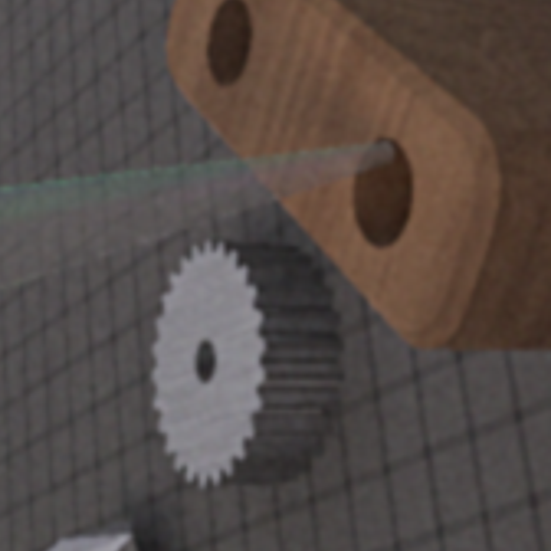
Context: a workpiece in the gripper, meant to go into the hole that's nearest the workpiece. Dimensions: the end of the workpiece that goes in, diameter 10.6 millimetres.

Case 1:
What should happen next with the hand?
Tilt the workpiece's rear end 14.3° toward the top of the picture, pivoting on its tip. Move the workpiece 4 mm toward the bottom of the picture and 3 mm to the far side. Then guide it straight in.
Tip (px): (388, 151)
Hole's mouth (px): (382, 192)
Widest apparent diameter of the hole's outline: 111 px
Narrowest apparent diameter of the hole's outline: 61 px
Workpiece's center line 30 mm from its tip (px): (113, 212)
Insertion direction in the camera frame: [0.84, 0.16, 0.52]
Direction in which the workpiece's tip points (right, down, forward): [0.85, -0.09, 0.53]
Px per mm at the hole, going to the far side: 5.5
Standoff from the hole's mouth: 1 mm
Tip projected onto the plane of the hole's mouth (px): (399, 152)
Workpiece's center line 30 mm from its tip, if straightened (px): (116, 129)
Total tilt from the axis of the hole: 14.4°
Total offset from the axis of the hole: 5 mm
